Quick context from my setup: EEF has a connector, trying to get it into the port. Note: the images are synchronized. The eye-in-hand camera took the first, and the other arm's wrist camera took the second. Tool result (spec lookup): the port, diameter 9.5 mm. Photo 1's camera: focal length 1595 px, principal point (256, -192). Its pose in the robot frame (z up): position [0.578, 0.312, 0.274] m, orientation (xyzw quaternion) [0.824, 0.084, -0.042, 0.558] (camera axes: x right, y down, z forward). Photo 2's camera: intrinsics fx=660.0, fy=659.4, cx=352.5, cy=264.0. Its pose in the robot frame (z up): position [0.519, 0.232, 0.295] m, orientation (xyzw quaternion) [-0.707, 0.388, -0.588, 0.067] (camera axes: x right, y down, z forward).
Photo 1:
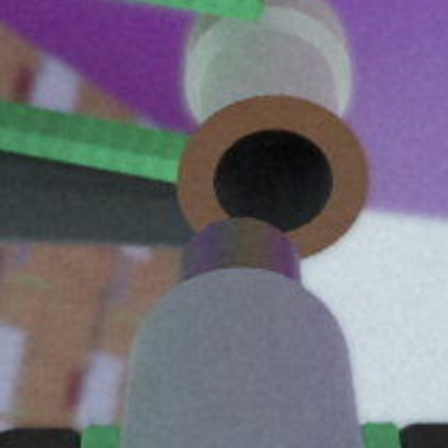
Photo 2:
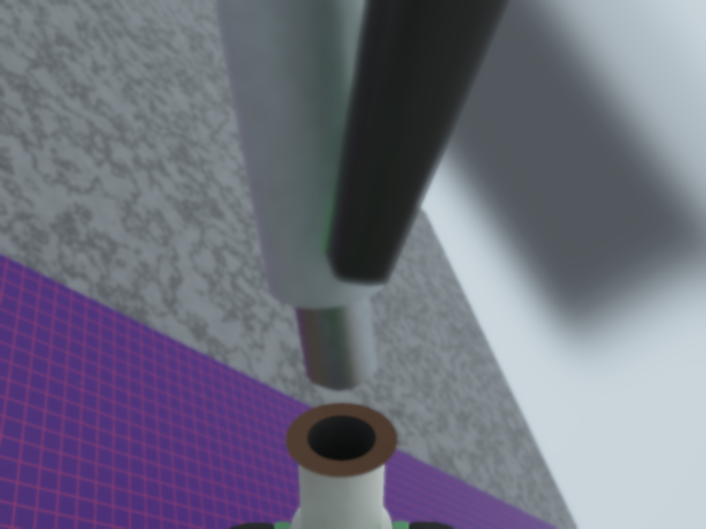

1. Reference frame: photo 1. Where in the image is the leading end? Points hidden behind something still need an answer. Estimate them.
(239, 267)

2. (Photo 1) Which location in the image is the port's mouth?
(273, 181)

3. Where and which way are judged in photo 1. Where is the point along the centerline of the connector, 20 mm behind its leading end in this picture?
(240, 425)

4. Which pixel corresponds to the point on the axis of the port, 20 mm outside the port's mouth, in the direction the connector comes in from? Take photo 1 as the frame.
(281, 338)

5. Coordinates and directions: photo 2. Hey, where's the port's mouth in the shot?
(341, 437)

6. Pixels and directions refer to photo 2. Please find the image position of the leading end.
(342, 375)

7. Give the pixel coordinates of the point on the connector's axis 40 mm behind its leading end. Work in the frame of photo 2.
(295, 45)

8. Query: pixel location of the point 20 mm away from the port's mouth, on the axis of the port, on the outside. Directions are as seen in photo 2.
(341, 309)

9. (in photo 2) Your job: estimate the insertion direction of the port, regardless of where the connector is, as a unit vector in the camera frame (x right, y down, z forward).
[-0.01, 0.91, 0.42]

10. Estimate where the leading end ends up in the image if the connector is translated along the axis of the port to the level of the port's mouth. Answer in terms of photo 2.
(342, 451)

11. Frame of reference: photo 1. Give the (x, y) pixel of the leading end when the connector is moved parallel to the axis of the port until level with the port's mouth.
(238, 178)

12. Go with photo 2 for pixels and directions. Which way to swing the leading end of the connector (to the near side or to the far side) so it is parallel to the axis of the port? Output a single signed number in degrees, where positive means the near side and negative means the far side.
1

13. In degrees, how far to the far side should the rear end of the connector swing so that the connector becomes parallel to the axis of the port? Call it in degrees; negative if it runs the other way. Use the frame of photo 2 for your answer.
1

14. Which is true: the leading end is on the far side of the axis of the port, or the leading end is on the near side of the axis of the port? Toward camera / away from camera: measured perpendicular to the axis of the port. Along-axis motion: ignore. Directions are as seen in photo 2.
near side

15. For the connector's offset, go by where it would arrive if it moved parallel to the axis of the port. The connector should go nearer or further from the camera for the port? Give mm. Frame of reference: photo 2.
Further, 2.8 mm.

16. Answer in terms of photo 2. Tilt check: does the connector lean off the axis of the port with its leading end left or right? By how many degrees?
right, 7 deg

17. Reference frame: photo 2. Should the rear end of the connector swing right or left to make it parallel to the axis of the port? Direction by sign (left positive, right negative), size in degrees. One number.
-7

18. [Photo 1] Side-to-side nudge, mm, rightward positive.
2.8 mm

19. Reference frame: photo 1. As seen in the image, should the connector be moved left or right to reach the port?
Right
